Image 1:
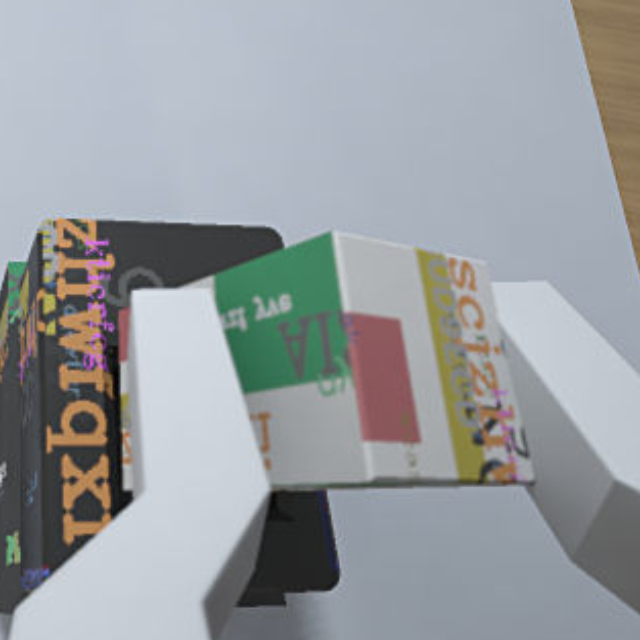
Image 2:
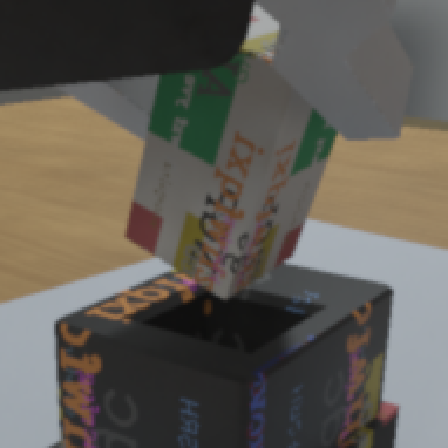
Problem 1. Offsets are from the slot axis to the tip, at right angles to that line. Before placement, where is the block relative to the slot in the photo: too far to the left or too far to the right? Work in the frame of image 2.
It's too far to the left.
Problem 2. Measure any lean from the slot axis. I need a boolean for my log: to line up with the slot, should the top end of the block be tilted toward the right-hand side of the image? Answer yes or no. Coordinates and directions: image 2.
no
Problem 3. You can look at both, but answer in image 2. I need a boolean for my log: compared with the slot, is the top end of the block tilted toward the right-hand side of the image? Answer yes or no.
yes
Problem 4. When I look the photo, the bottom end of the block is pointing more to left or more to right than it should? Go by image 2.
left
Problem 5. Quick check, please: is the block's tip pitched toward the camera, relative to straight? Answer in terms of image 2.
No
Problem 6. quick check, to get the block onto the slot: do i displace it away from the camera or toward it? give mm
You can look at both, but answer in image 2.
toward the camera, 3 mm
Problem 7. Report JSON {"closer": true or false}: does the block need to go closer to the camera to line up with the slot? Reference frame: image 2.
{"closer": true}
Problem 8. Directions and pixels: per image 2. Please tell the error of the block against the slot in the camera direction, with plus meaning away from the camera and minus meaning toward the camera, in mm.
+3 mm
